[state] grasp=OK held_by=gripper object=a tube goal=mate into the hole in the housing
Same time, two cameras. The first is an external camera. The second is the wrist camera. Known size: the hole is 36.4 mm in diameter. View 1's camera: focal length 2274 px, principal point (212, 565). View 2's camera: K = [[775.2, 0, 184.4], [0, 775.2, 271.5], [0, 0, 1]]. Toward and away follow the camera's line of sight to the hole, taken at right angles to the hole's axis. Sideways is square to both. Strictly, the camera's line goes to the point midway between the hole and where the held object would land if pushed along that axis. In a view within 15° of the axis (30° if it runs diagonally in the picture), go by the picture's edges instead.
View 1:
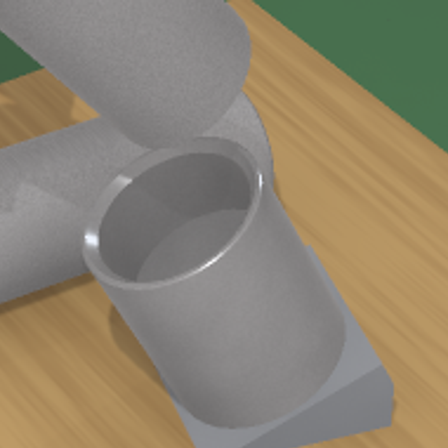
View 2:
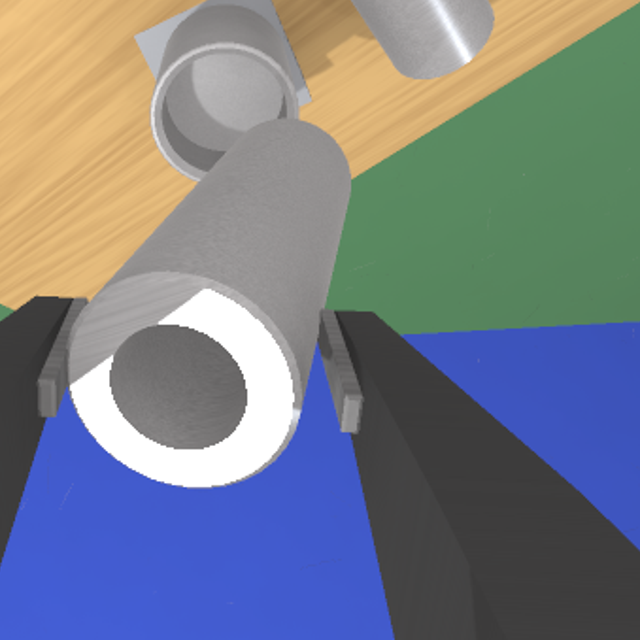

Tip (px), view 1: (180, 75)
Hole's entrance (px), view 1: (169, 210)
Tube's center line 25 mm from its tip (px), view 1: (114, 14)
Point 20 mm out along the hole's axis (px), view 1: (130, 147)
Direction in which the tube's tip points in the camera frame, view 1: [0.53, 0.33, 0.78]
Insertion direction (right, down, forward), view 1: [0.40, 0.54, 0.74]
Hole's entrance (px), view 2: (224, 118)
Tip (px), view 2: (285, 183)
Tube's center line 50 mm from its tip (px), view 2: (253, 244)
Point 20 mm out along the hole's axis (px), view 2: (223, 143)
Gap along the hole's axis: 21.1 mm
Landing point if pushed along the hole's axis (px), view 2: (280, 153)
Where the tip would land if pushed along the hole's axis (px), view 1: (219, 142)
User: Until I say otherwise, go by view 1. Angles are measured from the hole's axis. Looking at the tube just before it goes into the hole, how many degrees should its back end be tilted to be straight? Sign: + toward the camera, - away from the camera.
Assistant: -7°
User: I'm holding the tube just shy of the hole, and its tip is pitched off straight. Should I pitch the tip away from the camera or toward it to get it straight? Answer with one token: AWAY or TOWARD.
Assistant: TOWARD
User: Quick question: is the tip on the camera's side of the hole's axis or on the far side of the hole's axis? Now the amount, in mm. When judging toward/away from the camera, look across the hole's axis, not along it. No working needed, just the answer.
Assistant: Far side, 10.4 mm
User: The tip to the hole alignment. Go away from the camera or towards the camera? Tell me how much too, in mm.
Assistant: Towards, 10.4 mm
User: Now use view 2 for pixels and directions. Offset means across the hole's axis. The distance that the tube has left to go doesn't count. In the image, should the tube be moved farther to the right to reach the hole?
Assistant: No
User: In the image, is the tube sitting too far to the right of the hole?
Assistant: Yes
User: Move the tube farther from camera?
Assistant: No
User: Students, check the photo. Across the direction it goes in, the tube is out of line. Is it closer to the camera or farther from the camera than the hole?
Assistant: Farther
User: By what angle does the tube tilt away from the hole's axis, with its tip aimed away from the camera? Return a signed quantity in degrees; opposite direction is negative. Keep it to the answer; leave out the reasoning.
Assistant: 10
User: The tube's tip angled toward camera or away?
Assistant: away
